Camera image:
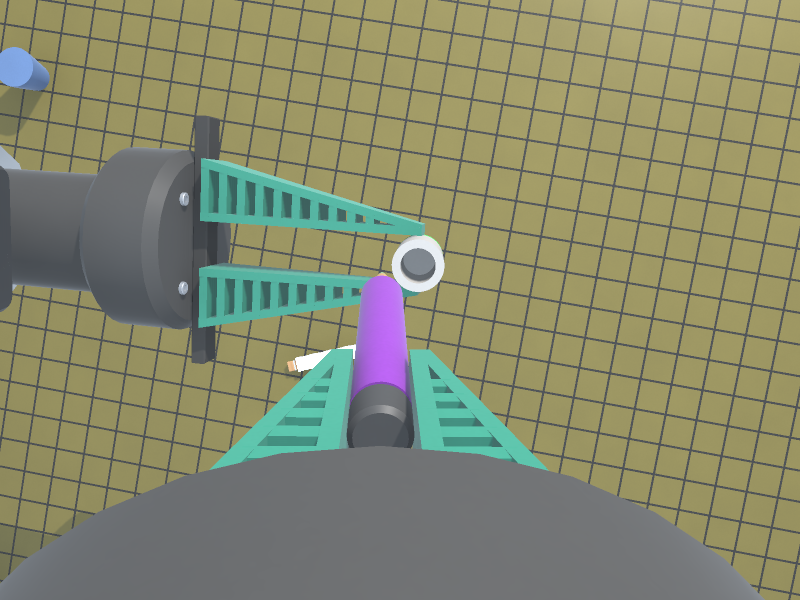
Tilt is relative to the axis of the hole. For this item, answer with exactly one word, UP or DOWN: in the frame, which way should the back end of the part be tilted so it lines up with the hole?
UP

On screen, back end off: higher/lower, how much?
Lower, 9°

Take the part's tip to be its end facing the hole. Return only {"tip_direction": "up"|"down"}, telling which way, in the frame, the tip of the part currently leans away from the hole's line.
{"tip_direction": "up"}

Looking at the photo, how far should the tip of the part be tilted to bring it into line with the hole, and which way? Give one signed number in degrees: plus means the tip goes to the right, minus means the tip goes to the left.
4°

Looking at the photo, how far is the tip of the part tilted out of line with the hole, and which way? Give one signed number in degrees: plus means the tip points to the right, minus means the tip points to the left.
-4°

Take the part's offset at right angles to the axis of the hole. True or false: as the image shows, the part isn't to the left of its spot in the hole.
False

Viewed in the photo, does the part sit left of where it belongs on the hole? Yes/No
Yes
